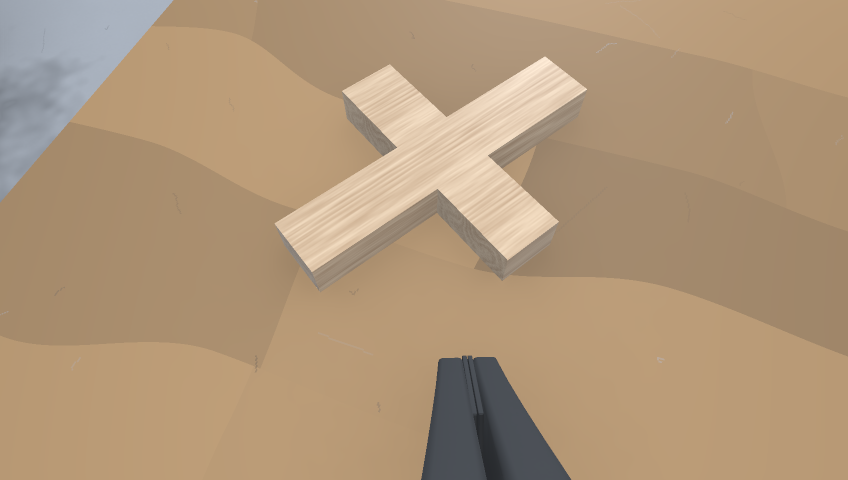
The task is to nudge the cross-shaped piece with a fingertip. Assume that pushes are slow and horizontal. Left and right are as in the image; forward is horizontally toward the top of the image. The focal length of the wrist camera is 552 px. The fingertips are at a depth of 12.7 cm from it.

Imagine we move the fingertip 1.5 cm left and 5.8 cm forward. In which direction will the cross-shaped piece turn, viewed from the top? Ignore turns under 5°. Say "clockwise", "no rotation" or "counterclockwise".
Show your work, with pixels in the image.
The push goes from (467, 386) to (407, 179).
In the image, it goes mostly up.
The center of mass is at (441, 164).
The push's line passes left of the center of mass.
Pushing up, left of the center of mass, turns it clockwise.
Answer: clockwise
